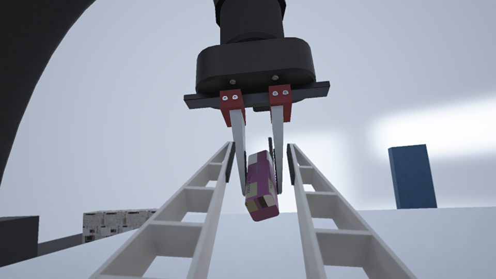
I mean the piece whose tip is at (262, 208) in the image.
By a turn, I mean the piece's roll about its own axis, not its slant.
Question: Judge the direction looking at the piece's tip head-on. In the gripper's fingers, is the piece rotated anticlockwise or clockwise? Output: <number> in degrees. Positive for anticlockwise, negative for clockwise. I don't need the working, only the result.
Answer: 16
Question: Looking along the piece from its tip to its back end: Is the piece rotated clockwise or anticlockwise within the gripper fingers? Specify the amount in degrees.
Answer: 16 degrees anticlockwise
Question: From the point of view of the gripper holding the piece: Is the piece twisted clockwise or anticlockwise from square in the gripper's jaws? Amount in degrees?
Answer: 16 degrees clockwise
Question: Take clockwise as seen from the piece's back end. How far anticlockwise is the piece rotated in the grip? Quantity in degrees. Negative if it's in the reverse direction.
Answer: -16
